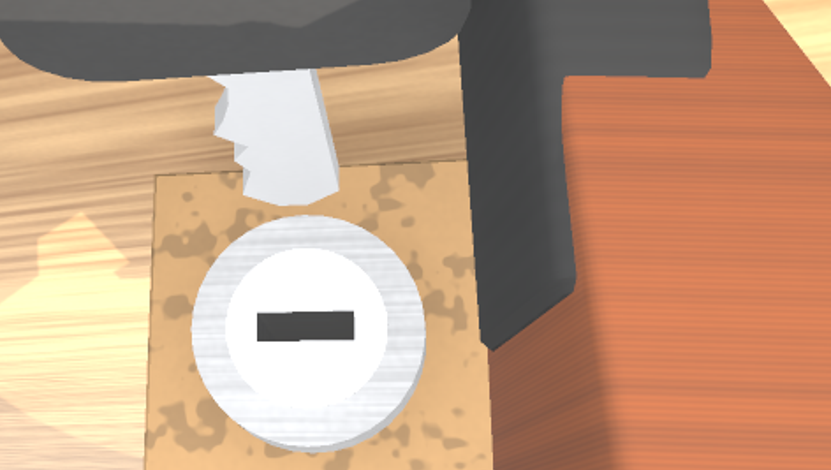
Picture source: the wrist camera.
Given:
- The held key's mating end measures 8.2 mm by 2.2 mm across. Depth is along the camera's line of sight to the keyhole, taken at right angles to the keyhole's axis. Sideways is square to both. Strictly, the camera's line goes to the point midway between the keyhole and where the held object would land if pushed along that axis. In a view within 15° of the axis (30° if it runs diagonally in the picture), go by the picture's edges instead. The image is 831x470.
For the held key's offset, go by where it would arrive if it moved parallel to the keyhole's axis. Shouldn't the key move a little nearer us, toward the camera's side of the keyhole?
Yes

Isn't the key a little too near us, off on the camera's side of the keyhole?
No
